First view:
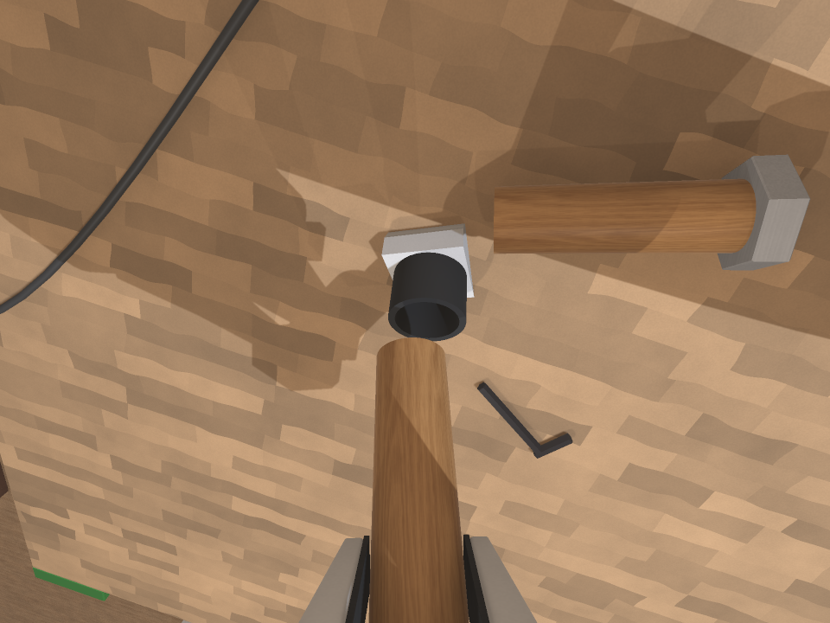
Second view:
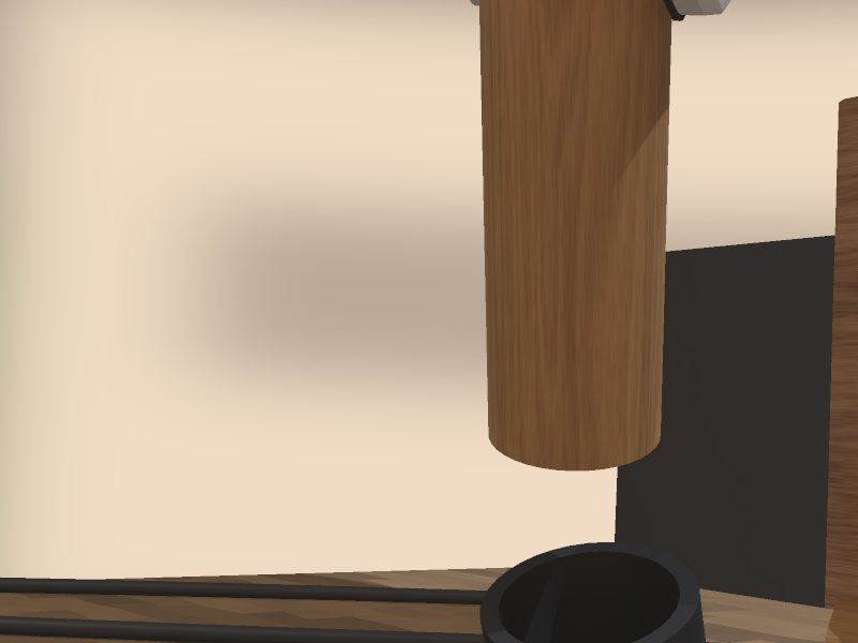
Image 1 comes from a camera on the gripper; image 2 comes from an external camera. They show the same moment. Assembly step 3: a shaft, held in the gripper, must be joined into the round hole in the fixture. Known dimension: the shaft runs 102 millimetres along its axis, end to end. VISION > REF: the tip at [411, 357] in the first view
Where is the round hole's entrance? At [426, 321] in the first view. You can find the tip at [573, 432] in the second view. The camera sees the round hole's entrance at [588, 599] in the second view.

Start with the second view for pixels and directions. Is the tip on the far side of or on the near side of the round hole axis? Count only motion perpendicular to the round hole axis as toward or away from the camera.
Far side

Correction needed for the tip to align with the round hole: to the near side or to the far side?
Near side

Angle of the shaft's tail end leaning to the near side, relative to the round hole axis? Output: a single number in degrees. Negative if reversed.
0

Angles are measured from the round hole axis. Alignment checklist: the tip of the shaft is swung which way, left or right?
left
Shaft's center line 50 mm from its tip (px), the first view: [414, 486]
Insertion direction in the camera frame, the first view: [0.07, -0.82, 0.57]
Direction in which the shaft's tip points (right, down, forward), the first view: [-0.03, -0.77, 0.64]
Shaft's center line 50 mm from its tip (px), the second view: [574, 122]
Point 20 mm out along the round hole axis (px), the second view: [571, 488]
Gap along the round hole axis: 24 mm
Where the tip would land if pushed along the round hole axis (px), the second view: [593, 563]
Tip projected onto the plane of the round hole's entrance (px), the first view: [415, 308]

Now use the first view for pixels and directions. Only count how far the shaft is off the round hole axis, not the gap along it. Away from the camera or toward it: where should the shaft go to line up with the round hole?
Away from it
